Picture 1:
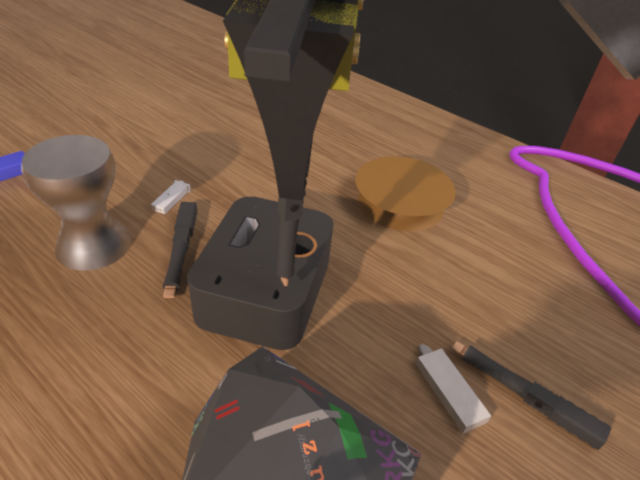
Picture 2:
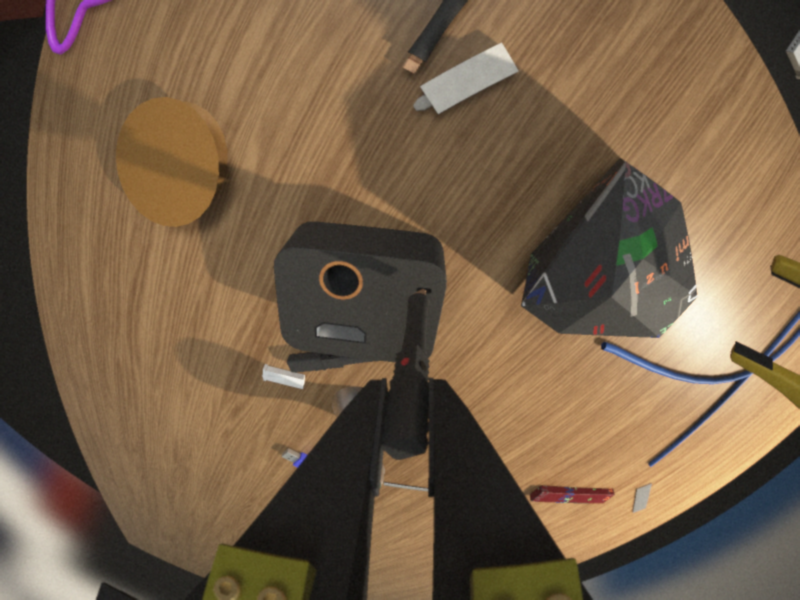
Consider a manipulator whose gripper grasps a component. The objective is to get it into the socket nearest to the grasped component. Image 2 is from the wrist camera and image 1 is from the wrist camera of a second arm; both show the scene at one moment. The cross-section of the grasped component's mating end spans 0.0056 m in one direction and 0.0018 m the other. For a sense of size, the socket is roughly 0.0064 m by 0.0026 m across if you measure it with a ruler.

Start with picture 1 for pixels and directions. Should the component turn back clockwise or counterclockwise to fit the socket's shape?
clockwise
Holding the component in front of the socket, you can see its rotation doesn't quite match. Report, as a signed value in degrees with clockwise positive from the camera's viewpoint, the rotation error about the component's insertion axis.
-38.7 degrees
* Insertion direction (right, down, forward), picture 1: [-0.08, 0.74, 0.67]
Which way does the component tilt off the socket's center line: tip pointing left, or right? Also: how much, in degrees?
1.4° left
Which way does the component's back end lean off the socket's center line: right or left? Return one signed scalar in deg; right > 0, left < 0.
1.4
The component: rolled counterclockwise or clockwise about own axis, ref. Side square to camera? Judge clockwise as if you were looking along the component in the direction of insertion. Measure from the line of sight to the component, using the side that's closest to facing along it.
Counterclockwise
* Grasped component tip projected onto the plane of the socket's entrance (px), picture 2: (419, 284)
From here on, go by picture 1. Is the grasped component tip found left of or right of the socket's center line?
Right
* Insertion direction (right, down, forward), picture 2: [0.06, -0.57, 0.82]
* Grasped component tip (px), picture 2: (419, 292)
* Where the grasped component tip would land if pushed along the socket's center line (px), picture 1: (284, 291)
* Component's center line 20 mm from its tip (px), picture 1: (287, 248)
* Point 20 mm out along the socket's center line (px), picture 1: (277, 262)
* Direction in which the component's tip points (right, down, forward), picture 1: [-0.10, 0.76, 0.64]
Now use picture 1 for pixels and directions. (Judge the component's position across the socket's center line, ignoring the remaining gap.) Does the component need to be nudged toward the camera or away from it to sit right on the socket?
Toward it
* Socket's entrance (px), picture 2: (424, 290)
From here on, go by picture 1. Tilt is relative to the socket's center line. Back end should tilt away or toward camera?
toward
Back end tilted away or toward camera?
away
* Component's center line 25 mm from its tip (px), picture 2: (415, 331)
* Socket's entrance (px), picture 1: (276, 294)
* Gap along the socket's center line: 6.6 mm
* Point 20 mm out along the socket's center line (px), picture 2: (423, 319)
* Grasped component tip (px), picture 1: (284, 281)
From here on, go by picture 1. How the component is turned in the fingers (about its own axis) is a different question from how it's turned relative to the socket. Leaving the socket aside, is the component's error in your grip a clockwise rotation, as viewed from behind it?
No
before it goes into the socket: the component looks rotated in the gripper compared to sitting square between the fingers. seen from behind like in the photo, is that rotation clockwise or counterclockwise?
counterclockwise
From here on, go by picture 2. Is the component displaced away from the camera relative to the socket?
No
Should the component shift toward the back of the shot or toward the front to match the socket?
Toward the back
